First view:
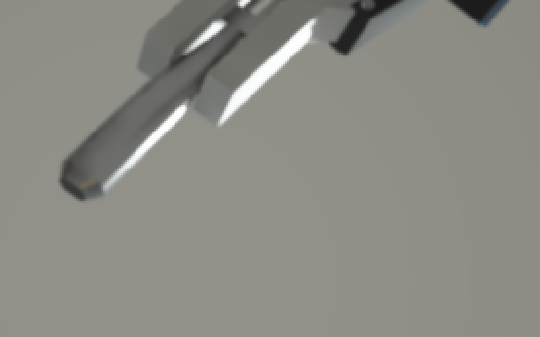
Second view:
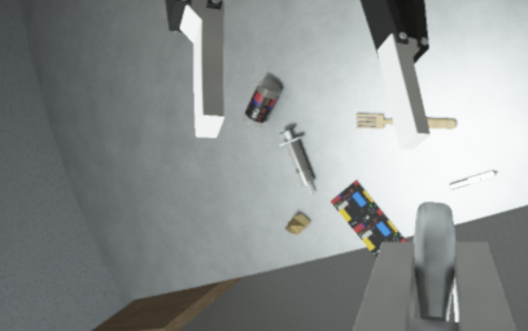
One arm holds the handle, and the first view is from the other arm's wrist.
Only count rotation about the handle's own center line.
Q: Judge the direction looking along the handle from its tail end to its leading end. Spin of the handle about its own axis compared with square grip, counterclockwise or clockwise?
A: clockwise
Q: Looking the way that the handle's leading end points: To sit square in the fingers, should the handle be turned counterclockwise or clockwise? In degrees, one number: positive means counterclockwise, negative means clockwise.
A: +6
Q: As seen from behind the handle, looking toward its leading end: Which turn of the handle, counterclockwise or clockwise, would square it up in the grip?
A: counterclockwise
